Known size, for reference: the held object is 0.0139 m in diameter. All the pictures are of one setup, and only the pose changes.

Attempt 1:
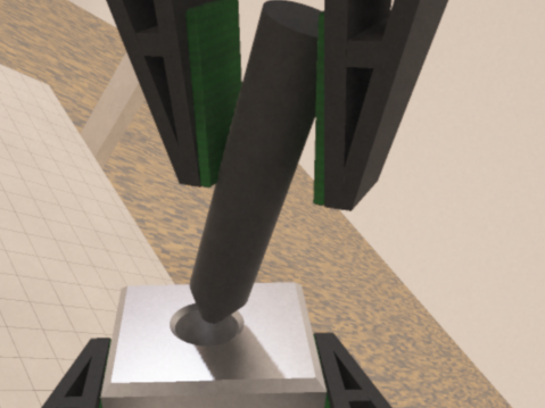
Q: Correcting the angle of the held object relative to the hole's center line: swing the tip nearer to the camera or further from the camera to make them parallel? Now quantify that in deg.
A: Nearer, 9 degrees
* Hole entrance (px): (206, 322)
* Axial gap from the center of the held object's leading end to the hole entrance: 1 mm

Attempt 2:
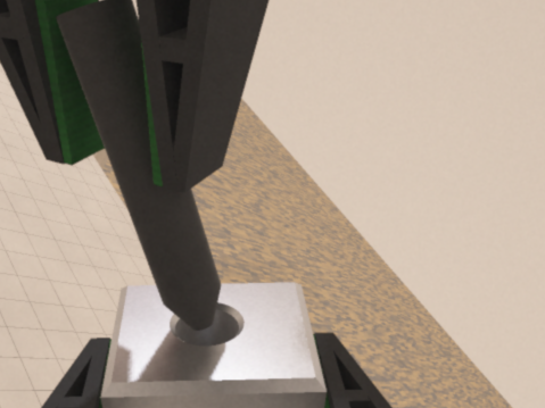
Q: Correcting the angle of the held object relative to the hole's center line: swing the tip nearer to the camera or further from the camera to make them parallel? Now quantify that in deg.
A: Further, 9 degrees
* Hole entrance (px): (206, 322)
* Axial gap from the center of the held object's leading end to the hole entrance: 1 mm

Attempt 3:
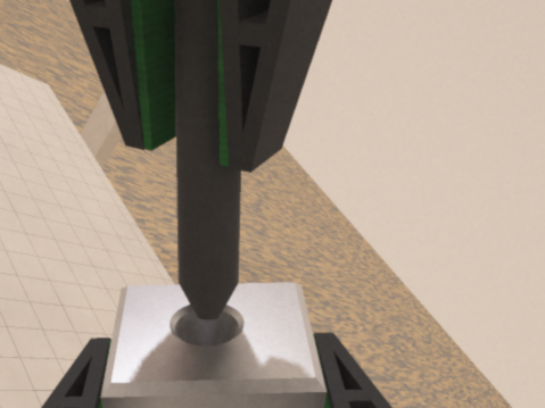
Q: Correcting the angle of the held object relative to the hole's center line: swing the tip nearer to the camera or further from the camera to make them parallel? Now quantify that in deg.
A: Further, 18 degrees
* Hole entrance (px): (206, 322)
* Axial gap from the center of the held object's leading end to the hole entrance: 2 mm

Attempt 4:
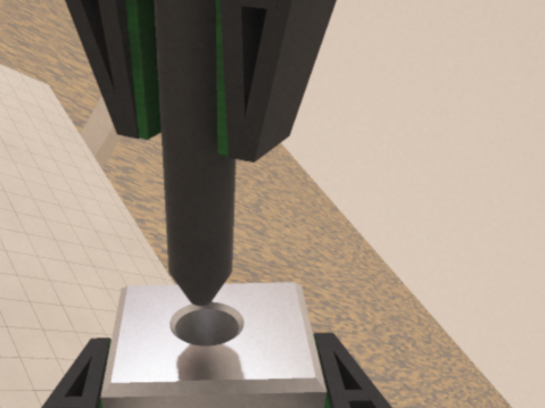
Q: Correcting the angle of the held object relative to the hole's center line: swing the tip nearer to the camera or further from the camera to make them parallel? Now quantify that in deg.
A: Nearer, 2 degrees
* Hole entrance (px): (206, 322)
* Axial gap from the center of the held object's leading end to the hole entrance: 8 mm

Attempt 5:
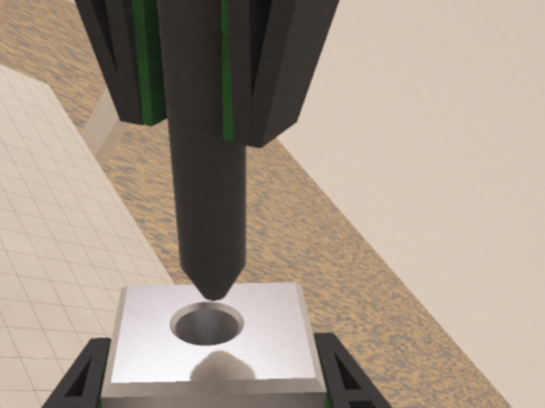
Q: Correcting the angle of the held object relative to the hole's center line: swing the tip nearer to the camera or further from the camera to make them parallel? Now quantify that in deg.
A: Nearer, 2 degrees
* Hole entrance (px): (206, 322)
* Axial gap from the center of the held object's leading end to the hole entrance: 11 mm

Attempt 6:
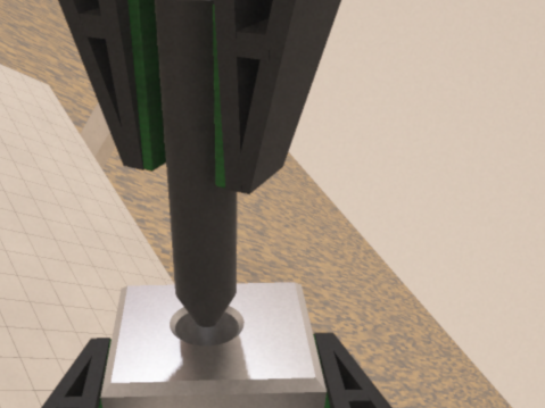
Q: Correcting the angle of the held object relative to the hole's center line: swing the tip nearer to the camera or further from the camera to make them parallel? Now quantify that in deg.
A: 0 degrees
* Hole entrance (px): (206, 322)
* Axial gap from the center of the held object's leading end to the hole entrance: 1 mm

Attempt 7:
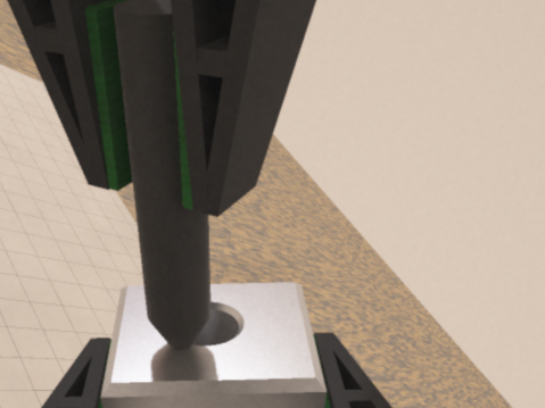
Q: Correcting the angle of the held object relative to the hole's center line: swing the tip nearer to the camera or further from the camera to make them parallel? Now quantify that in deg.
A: 0 degrees
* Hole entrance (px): (206, 322)
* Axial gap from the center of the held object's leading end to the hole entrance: 0 mm

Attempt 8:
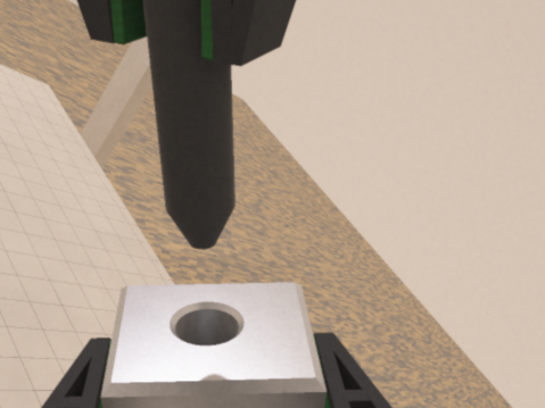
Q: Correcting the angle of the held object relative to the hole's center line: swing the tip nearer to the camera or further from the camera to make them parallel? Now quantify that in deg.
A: Further, 1 degree
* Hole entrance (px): (206, 322)
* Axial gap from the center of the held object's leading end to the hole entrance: 23 mm
